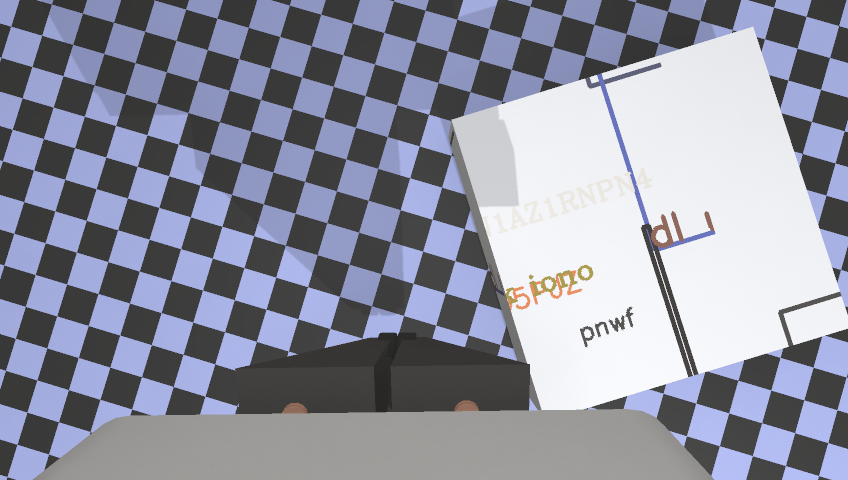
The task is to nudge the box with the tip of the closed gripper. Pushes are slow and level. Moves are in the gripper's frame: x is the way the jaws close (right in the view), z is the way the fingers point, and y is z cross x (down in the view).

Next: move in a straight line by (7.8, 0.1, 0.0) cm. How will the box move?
It slides, and turns counterclockwise by about 35° (seen from above).
